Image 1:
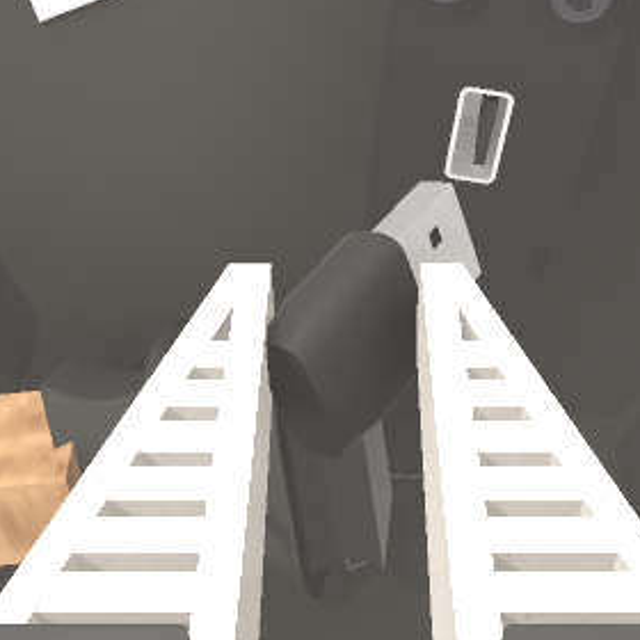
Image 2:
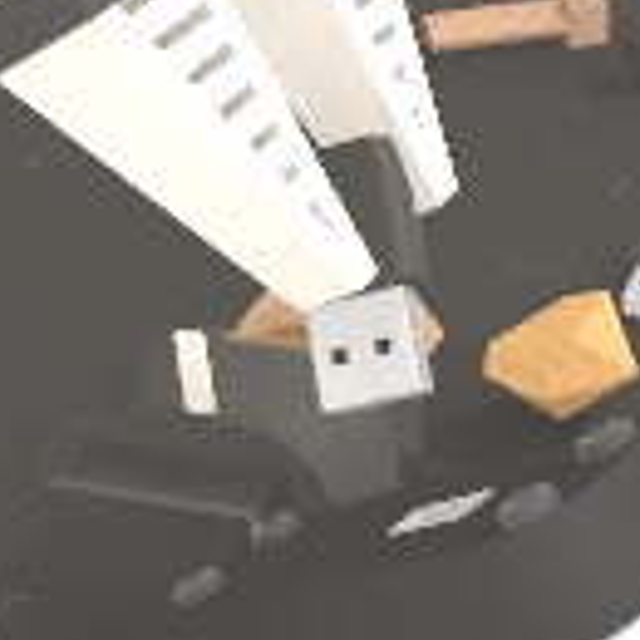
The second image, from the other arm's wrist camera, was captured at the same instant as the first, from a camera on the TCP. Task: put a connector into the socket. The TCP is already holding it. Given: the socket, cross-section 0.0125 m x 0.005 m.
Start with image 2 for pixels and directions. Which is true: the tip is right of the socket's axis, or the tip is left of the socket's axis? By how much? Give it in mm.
0.1 mm left
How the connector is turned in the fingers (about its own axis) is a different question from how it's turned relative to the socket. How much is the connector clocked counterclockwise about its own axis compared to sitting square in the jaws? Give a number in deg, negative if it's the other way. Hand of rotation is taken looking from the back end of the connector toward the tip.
24
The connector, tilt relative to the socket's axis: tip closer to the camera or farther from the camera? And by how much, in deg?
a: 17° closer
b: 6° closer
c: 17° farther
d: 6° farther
a
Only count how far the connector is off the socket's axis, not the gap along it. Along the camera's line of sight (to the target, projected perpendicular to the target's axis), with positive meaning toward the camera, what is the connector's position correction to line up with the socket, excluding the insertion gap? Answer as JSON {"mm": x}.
{"mm": 2.8}
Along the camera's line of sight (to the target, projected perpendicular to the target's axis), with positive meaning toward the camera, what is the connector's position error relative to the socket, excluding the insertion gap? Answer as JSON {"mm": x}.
{"mm": -2.8}
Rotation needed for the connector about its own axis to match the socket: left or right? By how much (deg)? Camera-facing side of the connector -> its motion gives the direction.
29° left
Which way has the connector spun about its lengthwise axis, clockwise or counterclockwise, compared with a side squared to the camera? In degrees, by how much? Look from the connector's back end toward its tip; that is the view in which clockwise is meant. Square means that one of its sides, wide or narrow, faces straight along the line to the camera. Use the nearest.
21° clockwise
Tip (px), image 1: (451, 227)
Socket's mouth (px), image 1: (478, 137)
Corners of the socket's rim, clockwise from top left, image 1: (465, 90), (509, 97), (489, 180), (449, 173)
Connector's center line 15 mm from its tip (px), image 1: (379, 309)
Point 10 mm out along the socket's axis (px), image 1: (471, 193)
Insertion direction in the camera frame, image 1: [0.16, -0.73, 0.67]
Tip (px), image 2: (378, 402)
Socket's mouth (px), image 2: (439, 512)
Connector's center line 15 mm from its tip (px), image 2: (355, 272)
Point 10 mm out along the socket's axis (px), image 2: (397, 434)
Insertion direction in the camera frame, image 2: [0.47, 0.88, 0.09]
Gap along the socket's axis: 13.6 mm
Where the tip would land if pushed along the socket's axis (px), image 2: (436, 508)
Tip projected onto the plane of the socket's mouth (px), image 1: (461, 149)
